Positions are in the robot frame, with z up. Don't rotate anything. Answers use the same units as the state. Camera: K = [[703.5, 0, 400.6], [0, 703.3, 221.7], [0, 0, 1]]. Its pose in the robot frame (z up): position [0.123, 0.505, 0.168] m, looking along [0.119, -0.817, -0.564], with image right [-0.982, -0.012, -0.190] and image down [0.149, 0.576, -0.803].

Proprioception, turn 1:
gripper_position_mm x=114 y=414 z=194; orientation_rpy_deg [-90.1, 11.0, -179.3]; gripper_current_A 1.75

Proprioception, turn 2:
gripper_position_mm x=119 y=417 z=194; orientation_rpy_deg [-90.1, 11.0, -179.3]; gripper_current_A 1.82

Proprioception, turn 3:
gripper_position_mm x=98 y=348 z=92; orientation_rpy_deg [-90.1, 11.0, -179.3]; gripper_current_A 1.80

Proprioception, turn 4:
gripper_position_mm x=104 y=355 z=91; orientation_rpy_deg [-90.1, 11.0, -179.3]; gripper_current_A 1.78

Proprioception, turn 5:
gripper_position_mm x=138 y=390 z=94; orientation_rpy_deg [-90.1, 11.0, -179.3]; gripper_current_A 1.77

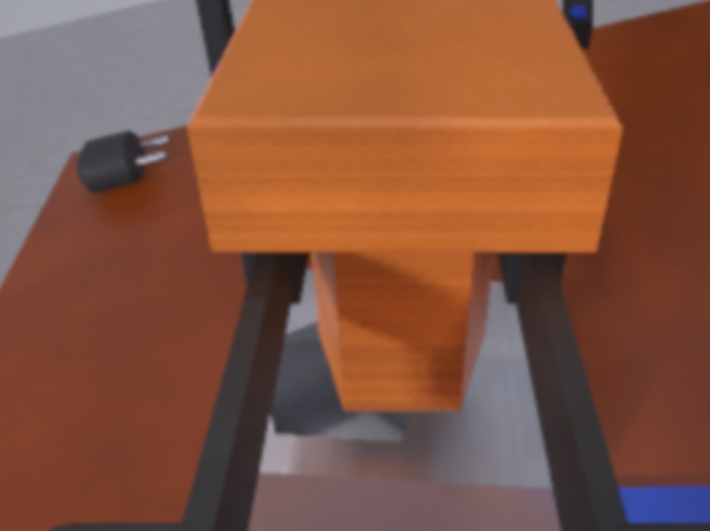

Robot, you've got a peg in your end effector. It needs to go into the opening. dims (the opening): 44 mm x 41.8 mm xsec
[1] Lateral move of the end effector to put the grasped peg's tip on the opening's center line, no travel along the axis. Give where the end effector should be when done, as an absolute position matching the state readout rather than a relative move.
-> x=150 y=387 z=97
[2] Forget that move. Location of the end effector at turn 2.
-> x=119 y=417 z=194
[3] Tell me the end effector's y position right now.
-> 390 mm
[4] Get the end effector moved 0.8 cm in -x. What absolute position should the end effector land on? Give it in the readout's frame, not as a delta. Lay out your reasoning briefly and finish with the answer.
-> Now at x=138 y=390 z=94
Move by x=-8 y=0 z=0
x: 138 - 8 = 130
y: 390 + 0 = 390
z: 94 + 0 = 94
=> x=130 y=390 z=94
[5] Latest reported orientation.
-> [-90.1, 11.0, -179.3]
